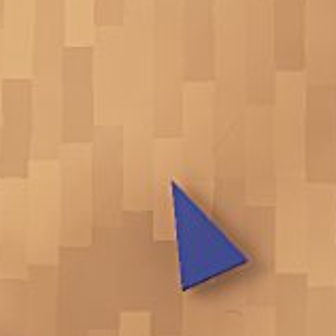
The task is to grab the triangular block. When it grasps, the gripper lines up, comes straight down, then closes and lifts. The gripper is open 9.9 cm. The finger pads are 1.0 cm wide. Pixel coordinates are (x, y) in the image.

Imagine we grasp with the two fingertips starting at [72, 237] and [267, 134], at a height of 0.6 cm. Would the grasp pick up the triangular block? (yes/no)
yes
